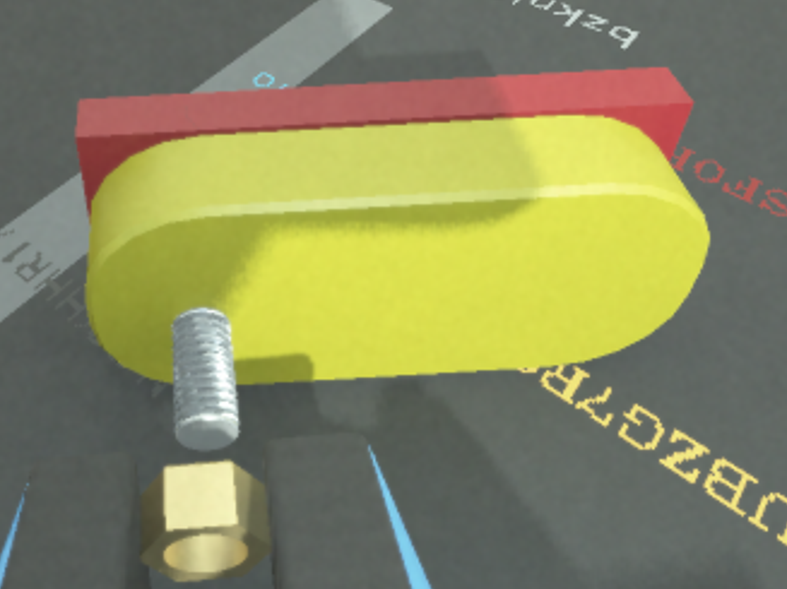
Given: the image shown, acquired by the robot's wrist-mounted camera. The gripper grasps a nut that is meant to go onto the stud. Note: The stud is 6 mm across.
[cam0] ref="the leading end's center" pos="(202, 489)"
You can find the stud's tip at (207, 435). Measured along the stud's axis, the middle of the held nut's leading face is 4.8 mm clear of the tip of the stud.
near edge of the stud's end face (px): (206, 417)
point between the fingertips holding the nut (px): (205, 518)
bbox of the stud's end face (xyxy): [175, 417, 238, 451]
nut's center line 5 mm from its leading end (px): (205, 552)
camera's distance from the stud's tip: 8.6 cm
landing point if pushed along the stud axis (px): (200, 434)
